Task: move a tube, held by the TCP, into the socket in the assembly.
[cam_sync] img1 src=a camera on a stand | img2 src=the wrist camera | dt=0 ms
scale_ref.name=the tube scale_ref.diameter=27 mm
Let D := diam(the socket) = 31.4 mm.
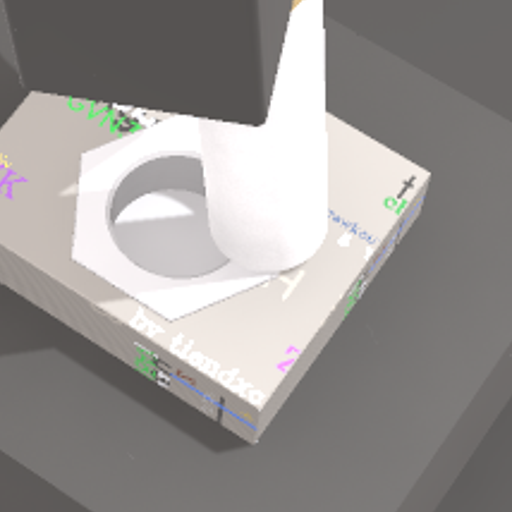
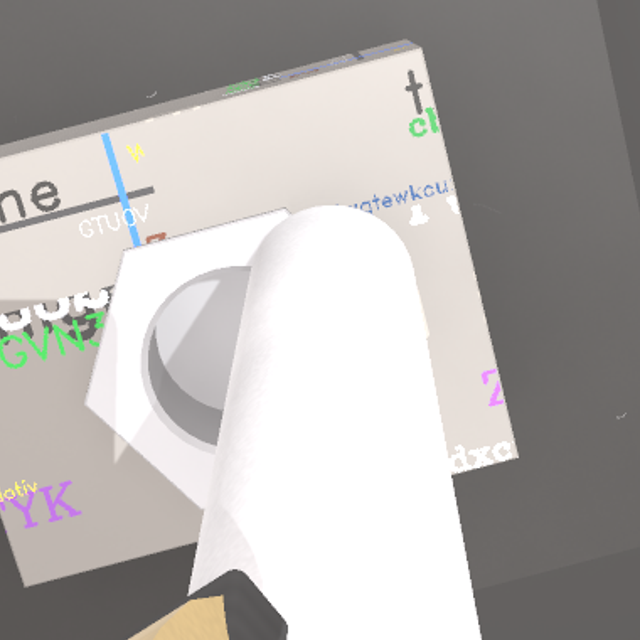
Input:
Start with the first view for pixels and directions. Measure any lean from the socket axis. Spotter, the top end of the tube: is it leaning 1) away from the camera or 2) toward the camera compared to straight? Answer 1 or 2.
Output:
2
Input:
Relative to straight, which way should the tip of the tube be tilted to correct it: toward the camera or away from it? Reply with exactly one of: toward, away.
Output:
toward
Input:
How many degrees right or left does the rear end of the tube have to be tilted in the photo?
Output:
6° right.
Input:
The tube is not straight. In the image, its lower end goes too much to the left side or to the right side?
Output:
right
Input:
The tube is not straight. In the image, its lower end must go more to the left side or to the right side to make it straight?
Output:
left
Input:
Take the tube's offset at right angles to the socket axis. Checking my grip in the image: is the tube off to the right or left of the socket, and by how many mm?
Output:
Right, 20.4 mm
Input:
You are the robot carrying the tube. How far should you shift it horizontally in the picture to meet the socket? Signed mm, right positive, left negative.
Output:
-20.4 mm
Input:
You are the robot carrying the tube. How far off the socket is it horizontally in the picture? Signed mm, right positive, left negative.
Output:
+20.4 mm
